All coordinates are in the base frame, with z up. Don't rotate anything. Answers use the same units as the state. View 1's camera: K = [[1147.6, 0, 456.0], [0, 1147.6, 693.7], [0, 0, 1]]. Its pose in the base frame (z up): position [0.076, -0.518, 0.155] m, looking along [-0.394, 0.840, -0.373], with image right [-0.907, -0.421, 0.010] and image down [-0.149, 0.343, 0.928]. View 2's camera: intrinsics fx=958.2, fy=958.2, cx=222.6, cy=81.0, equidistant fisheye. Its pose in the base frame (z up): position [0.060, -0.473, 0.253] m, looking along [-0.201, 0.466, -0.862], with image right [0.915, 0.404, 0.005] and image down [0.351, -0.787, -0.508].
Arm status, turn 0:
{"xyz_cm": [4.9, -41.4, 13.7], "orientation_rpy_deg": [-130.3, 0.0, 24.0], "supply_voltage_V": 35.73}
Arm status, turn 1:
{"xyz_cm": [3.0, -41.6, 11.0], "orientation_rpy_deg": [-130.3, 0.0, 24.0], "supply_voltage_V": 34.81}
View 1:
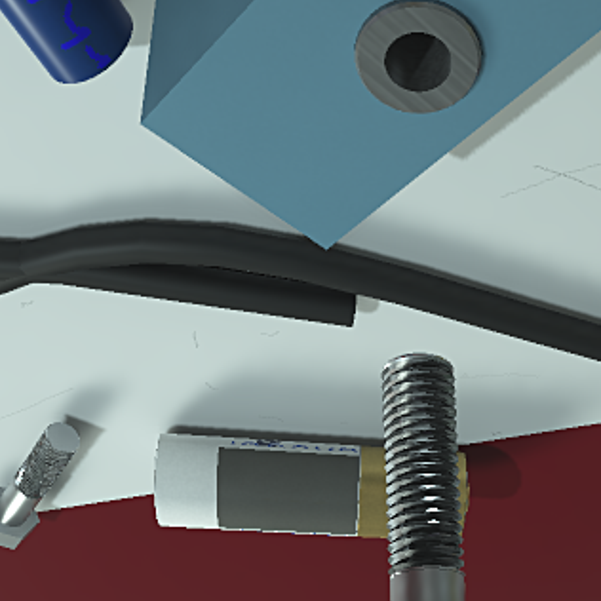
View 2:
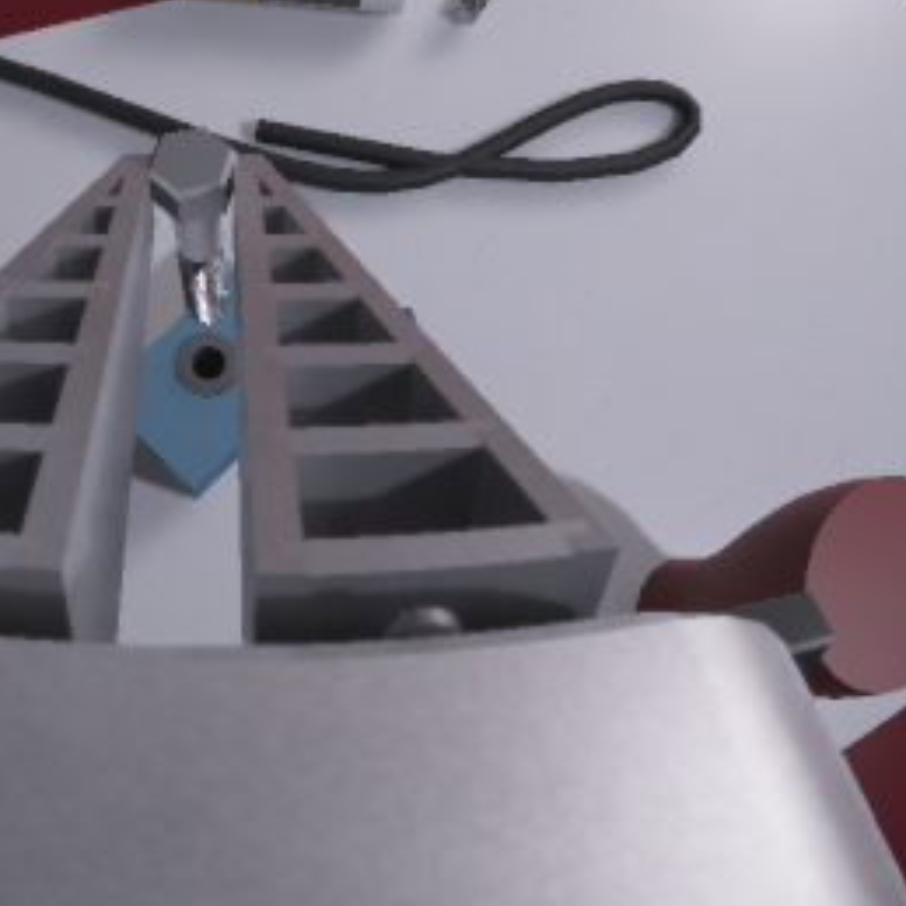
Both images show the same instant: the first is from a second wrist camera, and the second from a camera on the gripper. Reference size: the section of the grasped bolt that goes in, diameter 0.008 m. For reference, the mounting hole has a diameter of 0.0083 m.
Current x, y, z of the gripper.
[3.0, -41.6, 11.0]

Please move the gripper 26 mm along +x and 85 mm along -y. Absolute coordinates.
[5.6, -50.1, 11.0]

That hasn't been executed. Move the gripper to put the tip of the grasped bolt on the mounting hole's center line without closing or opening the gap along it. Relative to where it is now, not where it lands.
[0.0, 0.0, 0.0]
